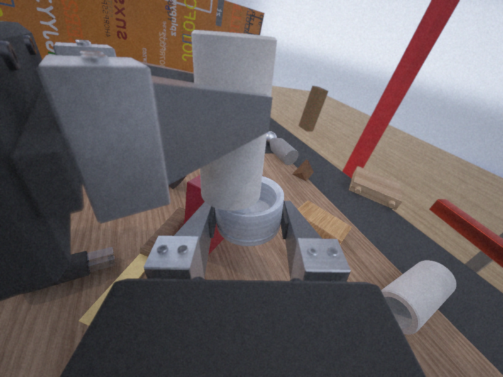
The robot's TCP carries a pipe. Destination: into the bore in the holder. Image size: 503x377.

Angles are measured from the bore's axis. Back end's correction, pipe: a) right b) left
b
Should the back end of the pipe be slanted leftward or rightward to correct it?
It should be slanted leftward.
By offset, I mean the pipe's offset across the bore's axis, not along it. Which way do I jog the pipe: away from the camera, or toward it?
away
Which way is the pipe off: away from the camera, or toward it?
toward
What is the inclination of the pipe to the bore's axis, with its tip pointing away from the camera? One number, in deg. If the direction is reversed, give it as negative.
-2
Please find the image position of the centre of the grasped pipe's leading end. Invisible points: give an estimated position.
x=231, y=192
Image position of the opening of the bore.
x=249, y=192
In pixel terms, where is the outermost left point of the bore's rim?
x=221, y=192
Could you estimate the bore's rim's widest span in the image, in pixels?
56 px
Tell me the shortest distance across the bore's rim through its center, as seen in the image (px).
33 px
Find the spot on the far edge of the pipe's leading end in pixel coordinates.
x=231, y=177
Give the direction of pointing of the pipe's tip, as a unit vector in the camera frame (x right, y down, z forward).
[-0.07, 0.83, 0.55]
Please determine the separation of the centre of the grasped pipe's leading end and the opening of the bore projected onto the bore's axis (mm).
5.0 mm
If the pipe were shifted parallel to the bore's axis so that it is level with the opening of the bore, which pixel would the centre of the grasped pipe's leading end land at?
x=231, y=199
